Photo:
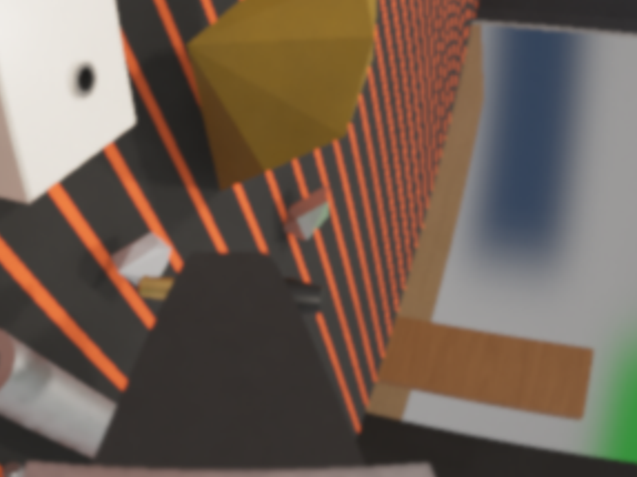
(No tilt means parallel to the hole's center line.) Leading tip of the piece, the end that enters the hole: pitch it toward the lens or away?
Away
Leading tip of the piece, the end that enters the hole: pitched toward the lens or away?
Toward the lens
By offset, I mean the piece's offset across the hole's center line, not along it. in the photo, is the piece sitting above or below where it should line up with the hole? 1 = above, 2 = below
2
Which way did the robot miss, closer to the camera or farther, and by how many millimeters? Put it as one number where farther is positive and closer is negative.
+26.3 mm
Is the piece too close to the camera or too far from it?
Too far
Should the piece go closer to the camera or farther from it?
Closer
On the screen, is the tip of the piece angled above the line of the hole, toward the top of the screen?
No
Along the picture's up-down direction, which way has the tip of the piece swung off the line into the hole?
Downward
